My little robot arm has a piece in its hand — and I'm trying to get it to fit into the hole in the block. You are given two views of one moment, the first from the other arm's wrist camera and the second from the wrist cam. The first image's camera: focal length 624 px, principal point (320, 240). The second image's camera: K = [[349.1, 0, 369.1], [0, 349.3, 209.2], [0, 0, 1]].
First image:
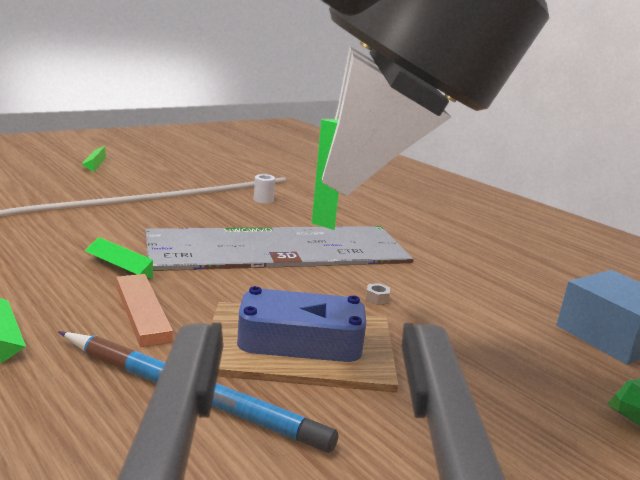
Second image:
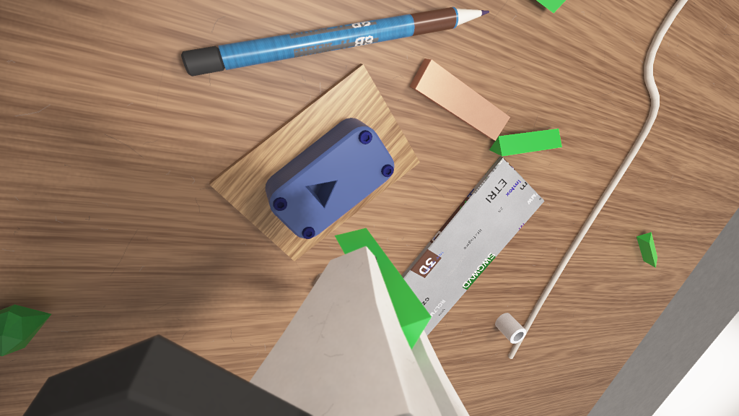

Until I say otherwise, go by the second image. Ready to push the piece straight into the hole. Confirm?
Yes. It's lined up and straight, so push it straight in.
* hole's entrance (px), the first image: (317, 309)
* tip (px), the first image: (326, 224)
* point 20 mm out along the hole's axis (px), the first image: (321, 270)
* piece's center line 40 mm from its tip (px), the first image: (336, 135)
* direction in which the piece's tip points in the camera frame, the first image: [-0.09, 0.92, 0.37]
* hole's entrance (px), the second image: (322, 192)
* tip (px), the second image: (351, 239)
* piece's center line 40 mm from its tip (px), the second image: (400, 317)
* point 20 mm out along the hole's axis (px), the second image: (334, 211)
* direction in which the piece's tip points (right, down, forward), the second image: [-0.36, -0.44, 0.82]
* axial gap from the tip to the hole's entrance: 42 mm
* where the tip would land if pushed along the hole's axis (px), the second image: (321, 191)
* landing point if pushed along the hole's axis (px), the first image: (317, 310)
